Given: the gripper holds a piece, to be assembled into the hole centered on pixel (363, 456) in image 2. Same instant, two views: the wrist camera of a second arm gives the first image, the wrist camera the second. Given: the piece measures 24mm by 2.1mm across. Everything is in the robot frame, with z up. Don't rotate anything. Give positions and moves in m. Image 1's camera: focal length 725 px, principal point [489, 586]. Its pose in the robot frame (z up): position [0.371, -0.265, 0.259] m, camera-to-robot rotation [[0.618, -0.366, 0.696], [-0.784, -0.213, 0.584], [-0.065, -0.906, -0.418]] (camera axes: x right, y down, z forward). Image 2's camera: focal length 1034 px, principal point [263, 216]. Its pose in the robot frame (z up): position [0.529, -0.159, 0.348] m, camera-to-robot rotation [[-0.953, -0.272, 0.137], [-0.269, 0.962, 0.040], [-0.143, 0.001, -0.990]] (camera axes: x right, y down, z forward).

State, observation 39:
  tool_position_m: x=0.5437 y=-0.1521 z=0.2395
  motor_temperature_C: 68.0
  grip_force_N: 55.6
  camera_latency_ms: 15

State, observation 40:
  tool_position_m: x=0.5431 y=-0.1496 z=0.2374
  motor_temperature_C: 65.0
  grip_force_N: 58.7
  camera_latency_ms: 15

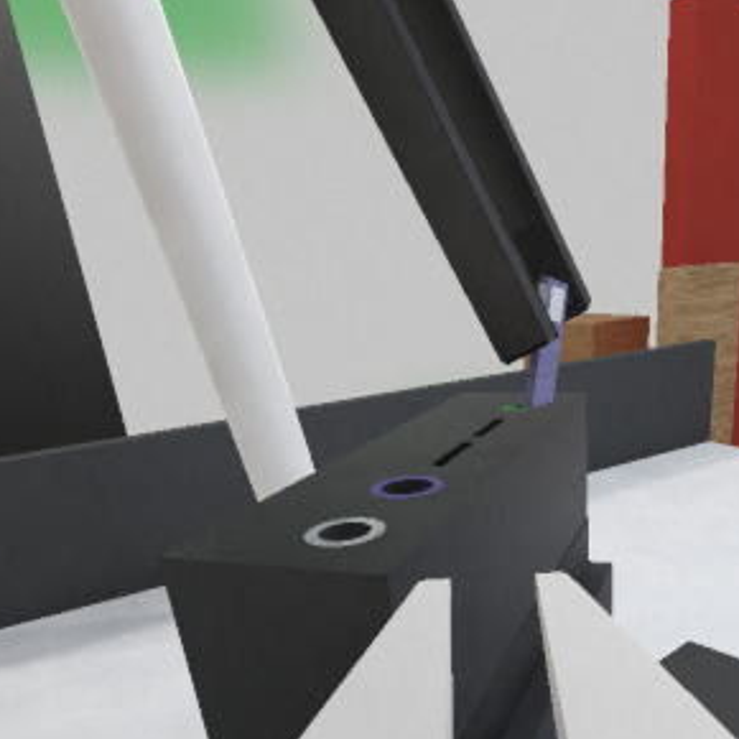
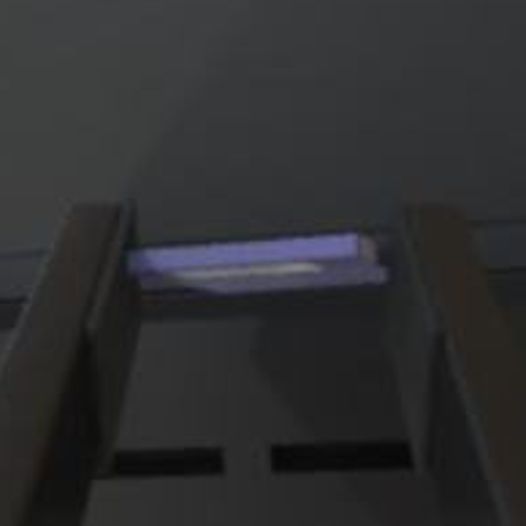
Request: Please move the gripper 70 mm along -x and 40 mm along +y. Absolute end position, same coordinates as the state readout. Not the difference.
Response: x=0.4731 y=-0.1096 z=0.2374

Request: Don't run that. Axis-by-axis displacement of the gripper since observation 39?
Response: x=-0.0006 y=0.0025 z=-0.0021

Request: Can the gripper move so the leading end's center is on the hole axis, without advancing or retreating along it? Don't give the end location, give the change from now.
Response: x=-0.0123 y=0.0227 z=0.0000
